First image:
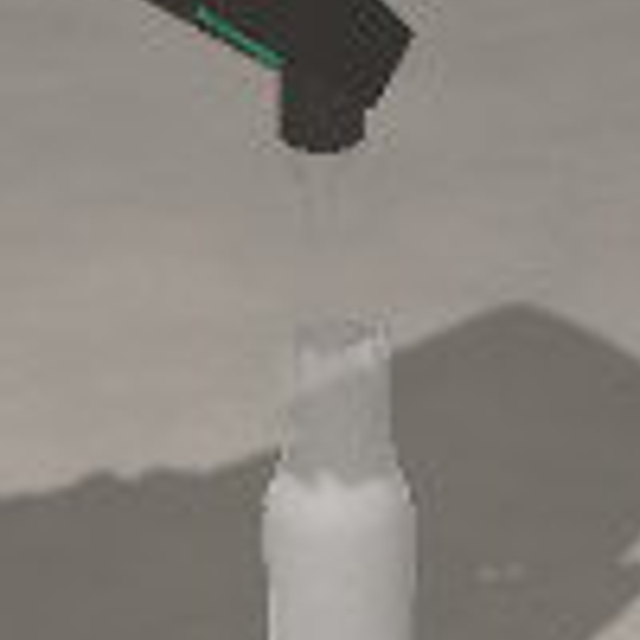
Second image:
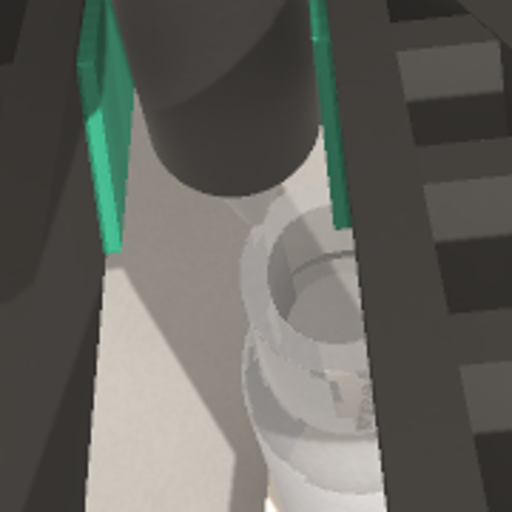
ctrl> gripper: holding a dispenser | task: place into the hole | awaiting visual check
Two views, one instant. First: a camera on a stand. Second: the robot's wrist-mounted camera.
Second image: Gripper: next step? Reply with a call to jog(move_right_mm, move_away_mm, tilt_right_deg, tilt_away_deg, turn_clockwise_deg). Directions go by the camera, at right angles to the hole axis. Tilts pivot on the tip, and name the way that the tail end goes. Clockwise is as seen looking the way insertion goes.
jog(5.4, -2.5, -2, -2, 0)
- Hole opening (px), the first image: (334, 332)
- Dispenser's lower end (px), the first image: (318, 253)
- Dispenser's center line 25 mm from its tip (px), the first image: (322, 90)
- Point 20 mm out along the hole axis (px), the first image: (330, 204)
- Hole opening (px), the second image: (336, 272)
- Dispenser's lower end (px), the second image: (254, 214)
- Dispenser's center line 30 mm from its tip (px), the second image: (219, 36)
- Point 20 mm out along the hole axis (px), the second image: (319, 184)
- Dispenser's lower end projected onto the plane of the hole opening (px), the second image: (266, 258)
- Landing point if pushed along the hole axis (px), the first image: (319, 318)
